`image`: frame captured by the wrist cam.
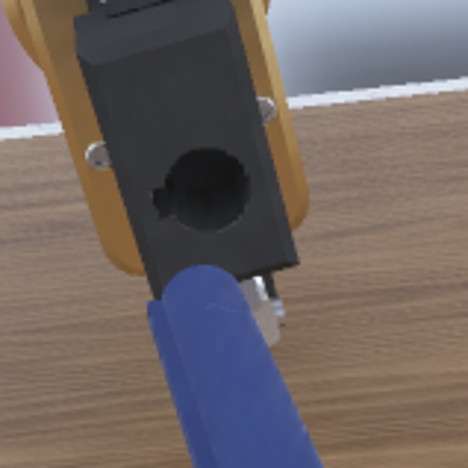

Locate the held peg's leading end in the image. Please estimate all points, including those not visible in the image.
[201, 303]
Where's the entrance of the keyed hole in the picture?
[207, 191]
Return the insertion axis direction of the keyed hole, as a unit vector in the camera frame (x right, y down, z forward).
[-0.15, -0.52, 0.84]
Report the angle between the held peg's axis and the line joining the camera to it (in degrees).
23
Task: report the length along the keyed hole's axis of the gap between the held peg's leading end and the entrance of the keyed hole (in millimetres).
29
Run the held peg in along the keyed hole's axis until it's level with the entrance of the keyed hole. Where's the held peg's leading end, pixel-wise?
[183, 222]
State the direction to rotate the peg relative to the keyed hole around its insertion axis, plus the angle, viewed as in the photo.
counterclockwise, 11°
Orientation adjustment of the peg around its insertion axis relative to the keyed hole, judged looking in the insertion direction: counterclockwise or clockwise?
counterclockwise
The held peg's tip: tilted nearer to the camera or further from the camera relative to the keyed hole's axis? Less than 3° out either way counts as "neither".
neither
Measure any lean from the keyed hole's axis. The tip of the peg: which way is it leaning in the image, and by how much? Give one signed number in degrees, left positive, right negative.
4°
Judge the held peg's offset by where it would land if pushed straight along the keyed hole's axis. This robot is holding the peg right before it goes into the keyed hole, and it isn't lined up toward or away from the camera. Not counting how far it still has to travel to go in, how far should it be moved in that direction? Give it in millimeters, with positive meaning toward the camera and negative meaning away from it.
+3 mm
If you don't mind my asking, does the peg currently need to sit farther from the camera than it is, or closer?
closer
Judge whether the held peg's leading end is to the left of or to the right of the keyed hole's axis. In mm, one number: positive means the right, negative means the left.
-4
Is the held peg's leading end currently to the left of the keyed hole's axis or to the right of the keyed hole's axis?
left
